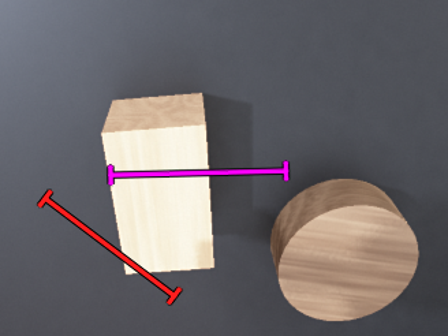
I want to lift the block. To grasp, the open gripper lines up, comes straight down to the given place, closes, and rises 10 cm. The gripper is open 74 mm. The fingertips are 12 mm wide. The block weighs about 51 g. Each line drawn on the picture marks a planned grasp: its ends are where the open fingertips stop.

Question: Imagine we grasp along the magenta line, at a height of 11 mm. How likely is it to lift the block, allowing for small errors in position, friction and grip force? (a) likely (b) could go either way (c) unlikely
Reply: a
